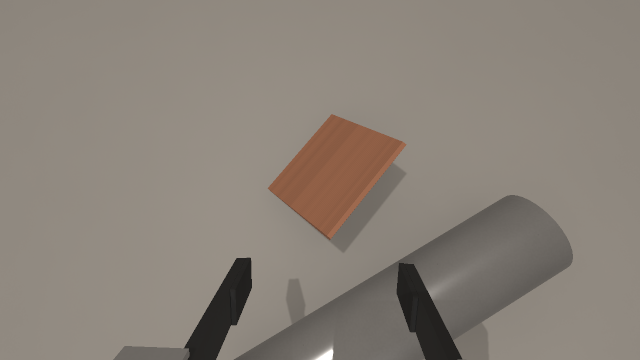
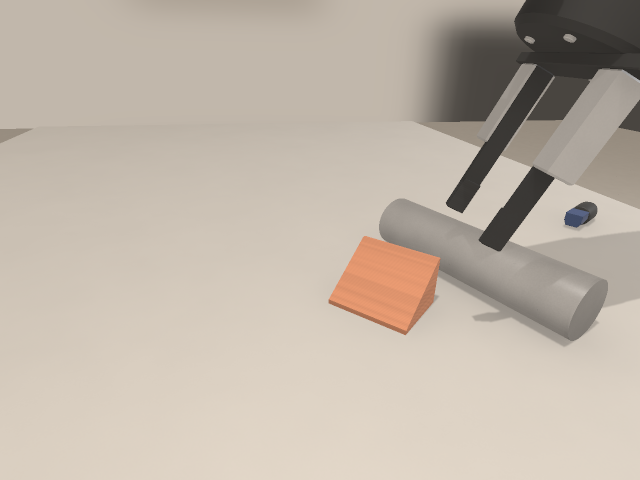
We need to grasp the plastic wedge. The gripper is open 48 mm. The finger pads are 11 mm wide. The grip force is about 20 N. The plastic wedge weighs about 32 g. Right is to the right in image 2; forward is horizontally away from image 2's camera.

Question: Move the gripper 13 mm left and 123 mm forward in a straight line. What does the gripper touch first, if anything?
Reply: Nothing
